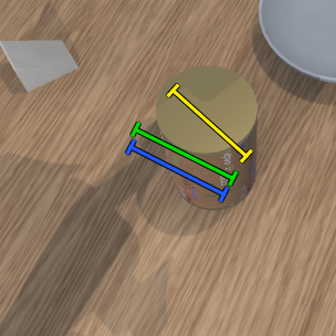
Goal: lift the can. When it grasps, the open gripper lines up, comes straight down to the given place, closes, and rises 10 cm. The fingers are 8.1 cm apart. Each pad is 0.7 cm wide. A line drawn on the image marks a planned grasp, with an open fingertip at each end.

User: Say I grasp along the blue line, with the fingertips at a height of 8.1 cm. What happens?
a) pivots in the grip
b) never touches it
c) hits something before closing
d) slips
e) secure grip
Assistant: b
